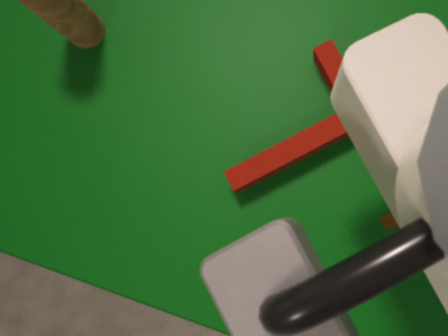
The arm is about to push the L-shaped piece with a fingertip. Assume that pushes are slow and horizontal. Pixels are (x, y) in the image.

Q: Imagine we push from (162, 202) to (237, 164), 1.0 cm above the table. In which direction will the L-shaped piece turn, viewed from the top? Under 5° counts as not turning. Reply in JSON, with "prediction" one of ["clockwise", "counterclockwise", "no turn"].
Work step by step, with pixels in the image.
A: In the image, it goes mostly right.
The center of mass is at (311, 125).
The push's line passes through the center of mass.
Pushing right, through the center of mass, slides it with almost no turn.
Answer: {"prediction": "no turn"}
